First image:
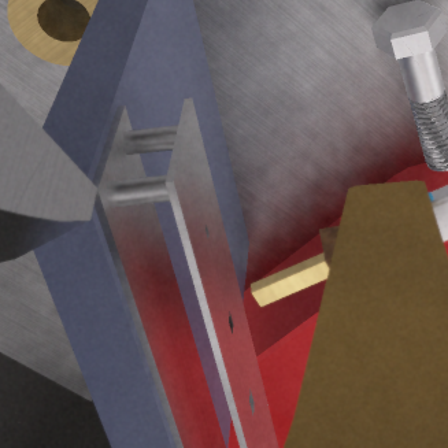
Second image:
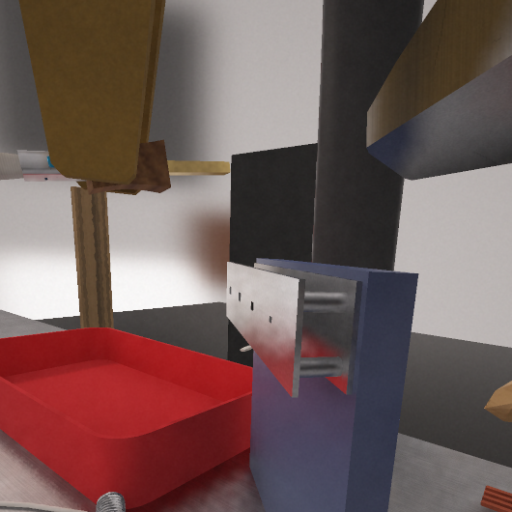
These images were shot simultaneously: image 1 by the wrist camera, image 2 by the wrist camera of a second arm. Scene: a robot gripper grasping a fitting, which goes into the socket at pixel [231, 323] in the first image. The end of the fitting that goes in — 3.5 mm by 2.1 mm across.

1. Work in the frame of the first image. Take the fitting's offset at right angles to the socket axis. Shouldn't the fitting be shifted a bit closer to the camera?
No

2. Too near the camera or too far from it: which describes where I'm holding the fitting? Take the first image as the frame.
Too near the camera.

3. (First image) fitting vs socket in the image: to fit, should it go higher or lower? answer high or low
low

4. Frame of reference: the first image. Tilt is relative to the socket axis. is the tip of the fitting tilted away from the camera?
yes

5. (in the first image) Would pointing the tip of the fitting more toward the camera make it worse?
No

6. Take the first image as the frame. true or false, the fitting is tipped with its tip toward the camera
false

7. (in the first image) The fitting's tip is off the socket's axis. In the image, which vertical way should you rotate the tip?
Up

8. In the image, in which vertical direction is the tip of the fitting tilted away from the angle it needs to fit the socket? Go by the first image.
Down
